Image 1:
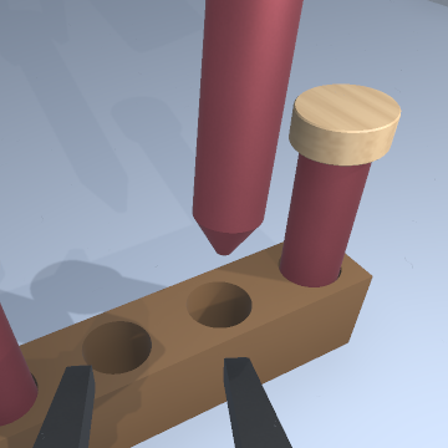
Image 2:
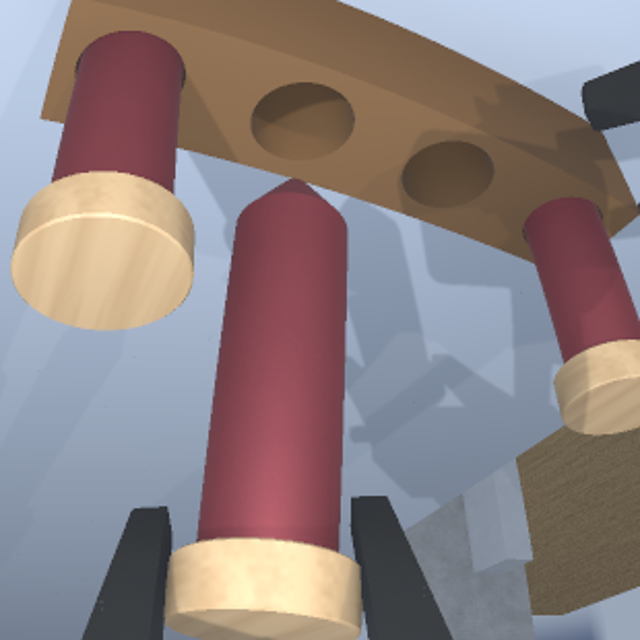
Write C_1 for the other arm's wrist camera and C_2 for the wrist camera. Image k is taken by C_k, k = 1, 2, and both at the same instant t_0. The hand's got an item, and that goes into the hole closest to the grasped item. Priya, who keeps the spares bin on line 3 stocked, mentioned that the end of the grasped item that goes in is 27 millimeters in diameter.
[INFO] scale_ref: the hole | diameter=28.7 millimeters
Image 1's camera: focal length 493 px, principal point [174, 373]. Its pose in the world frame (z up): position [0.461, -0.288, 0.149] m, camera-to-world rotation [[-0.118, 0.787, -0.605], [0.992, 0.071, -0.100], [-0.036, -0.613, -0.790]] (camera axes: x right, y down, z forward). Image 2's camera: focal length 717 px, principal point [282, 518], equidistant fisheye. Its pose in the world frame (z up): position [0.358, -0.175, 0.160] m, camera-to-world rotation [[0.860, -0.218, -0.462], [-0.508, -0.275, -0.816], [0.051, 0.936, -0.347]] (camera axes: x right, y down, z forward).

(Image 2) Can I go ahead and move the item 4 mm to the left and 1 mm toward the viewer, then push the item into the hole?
No. That move goes the wrong way. Tilt the item's rear end 7° to the right, pivoting on its tip. Shift the item 4 mm to the right and 1 mm toward the viewer. Then slide it straight in.
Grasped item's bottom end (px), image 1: [223, 251]
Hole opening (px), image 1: [219, 303]
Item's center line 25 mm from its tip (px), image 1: [230, 191]
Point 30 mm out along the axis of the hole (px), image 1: [221, 248]
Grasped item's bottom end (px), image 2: [295, 187]
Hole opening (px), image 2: [302, 123]
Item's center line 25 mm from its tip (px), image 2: [289, 258]
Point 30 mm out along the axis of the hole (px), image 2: [311, 194]
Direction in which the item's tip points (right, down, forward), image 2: [0.06, -0.94, 0.34]
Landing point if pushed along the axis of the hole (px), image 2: [289, 127]
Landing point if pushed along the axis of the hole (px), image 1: [221, 297]
